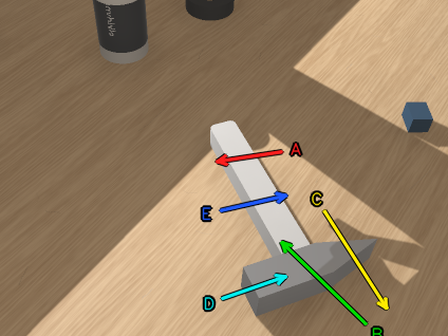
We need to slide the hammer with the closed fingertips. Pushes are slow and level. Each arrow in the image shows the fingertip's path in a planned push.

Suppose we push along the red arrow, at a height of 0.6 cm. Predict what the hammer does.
It slides, and turns counterclockwise by about 15° (seen from above).
